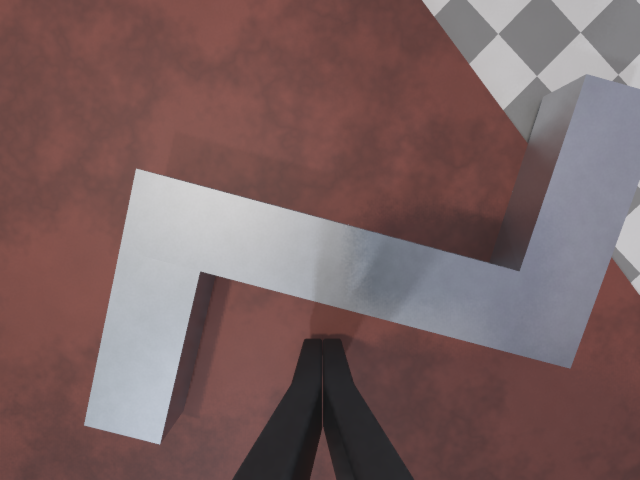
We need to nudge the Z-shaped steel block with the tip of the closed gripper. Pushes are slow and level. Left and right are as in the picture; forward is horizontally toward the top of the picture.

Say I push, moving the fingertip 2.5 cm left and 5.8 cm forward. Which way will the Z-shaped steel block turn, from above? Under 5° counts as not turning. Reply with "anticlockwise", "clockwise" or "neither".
clockwise
